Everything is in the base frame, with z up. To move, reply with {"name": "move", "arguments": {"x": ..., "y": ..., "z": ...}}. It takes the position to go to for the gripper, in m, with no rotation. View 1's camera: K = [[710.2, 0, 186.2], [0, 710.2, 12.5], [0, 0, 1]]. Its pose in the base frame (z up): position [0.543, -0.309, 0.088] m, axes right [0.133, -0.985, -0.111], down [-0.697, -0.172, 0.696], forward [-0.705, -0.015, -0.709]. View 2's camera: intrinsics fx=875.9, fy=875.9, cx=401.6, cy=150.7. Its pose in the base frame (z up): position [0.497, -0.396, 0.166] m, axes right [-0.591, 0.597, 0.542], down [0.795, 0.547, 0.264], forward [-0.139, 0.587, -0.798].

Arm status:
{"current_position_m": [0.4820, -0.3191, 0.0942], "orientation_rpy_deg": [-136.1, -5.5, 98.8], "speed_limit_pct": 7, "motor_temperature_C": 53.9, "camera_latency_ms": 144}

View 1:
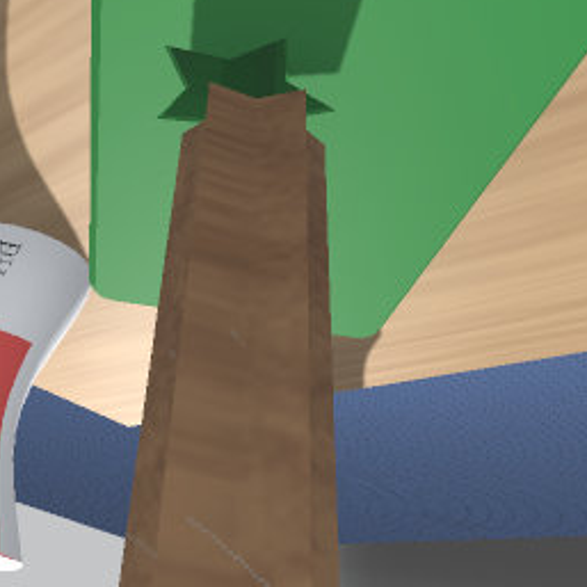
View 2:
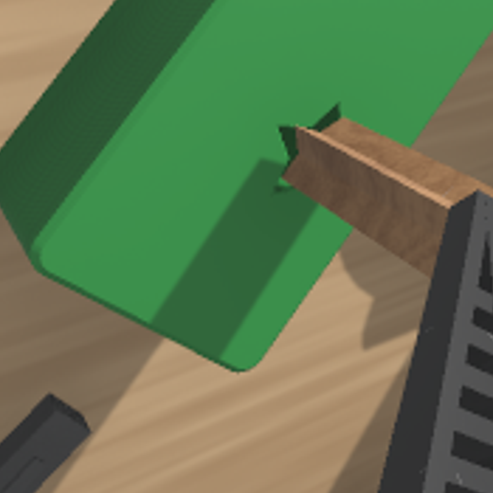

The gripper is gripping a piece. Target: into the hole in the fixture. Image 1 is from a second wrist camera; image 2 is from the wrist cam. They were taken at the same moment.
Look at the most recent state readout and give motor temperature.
53.9 C
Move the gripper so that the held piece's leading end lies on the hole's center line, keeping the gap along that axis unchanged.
{"name": "move", "arguments": {"x": 0.4820, "y": -0.3173, "z": 0.0942}}
